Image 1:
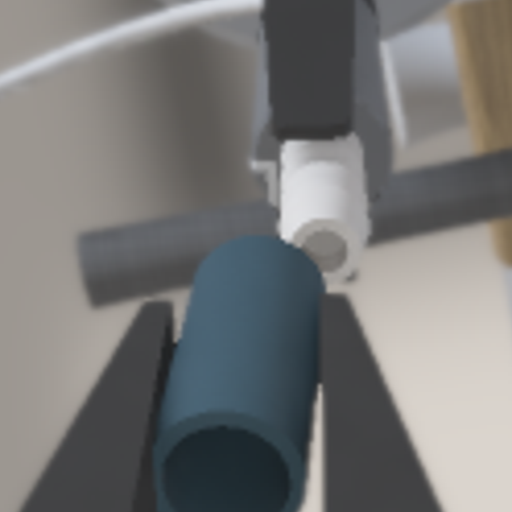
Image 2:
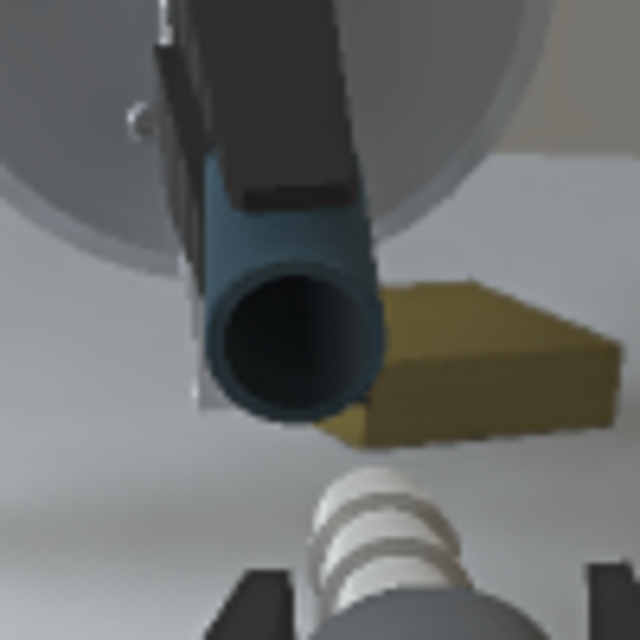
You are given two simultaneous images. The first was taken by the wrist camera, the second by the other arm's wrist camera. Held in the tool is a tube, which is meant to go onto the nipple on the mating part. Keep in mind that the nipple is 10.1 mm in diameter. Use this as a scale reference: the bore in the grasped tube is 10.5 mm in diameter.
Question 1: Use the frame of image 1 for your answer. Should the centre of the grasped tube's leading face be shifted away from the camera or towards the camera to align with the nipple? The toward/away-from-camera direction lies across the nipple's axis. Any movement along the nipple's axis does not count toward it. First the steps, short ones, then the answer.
Image 1: leading end at (259,295), nipple at (324,251)
Image 2: leading end at (296,342), nipple at (374,521)
Let g be the gap along the axis, d the offset away from image 1's camera, and s the offset to the right in image 1
s ≈ -6.6 mm
In image 1 it looks 4.1 mm out along the axis: 0.38 g + 0.92 d + 0.04 s = 4.1
In image 2 it looks 13.9 mm out along the axis: 0.39 g - 0.1 d - 0.91 s = 13.9
Solving: g = 19.4 mm, d = -3.3 mm
So: away
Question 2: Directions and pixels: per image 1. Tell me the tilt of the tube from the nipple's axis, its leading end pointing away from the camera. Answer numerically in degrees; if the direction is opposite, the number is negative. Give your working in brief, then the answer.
If it were straight, the tube would be seen about 24° from end-on
It's seen about 27° from end-on
Its rear end leans 27 - 24 = 3° away from the camera, so its leading end points towards the camera
So: -3
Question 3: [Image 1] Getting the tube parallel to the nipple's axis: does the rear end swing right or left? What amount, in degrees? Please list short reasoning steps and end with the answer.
Leading end at (259,295)
30 mm back along its center line: (230,456)
If it were straight, that would be at (251,442)
The difference has a component of 20.9 px left
At about 12.06 px/mm, that's 20.9 / 12.06 = 1.7 mm
Its rear end leans asin(1.7 / 30) = 3° that way, so its leading end points right
So: right, 3 deg
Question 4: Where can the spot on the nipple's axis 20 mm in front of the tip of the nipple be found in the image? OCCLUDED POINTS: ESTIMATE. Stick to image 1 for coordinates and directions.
(326,329)
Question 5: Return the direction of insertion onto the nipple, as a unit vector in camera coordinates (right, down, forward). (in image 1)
[0.01, -0.40, 0.91]
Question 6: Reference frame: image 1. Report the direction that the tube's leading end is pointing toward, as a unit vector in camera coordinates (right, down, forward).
[0.07, -0.44, 0.89]
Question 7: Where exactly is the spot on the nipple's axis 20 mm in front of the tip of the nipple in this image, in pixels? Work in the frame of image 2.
(349,417)
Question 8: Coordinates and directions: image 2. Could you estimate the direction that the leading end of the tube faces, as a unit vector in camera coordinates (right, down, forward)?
[0.11, 0.46, -0.88]
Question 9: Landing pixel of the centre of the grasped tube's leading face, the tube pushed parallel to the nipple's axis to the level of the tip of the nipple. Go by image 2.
(315,437)
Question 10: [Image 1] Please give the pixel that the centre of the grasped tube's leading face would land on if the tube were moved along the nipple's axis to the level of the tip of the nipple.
(263,223)
